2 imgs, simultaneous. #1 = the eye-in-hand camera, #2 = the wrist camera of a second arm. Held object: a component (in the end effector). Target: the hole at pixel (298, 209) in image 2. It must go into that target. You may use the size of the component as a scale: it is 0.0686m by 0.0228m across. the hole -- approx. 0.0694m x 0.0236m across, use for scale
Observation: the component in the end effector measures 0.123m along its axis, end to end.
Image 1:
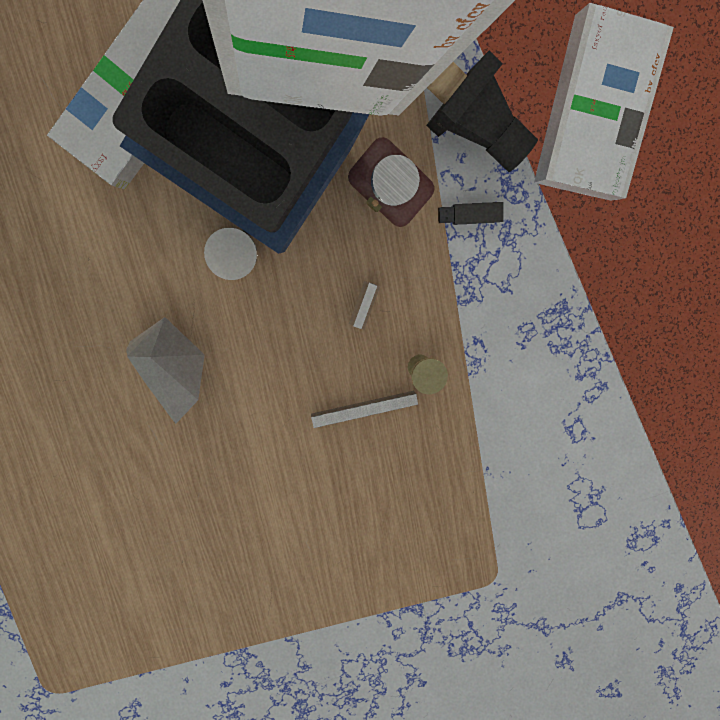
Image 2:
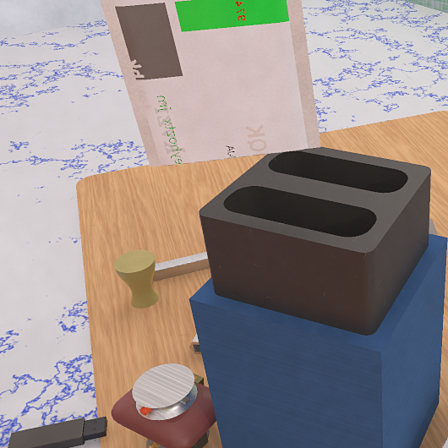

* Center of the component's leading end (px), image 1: [318, 76]
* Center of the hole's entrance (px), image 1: [264, 67]
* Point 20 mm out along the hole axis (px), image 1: [261, 50]
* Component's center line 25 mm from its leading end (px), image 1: [325, 54]
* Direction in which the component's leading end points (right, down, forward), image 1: [-0.17, -0.21, 0.96]
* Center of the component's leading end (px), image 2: [236, 145]
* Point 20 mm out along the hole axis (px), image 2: [294, 169]
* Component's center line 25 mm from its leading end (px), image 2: [224, 88]
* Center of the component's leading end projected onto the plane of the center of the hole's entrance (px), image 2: [245, 203]
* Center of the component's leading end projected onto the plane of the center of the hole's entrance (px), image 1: [316, 96]
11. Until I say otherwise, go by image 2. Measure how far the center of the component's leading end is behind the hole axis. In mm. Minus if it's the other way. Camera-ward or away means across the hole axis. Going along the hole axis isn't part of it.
10.8
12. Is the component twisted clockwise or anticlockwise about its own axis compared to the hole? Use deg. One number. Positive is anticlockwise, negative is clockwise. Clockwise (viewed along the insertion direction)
30
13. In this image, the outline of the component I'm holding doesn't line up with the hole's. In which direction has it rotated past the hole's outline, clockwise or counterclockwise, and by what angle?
Counterclockwise, 30°.
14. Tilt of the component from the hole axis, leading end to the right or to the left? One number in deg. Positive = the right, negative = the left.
3
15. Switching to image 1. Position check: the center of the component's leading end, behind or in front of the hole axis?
In front
